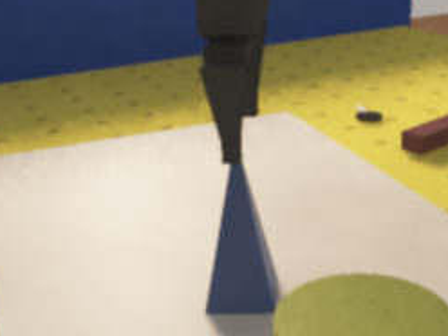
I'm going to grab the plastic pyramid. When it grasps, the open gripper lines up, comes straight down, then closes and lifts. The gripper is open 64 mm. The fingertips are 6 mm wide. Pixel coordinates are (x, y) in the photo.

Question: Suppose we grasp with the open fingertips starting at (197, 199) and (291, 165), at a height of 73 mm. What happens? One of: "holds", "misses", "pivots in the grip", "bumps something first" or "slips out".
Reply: slips out
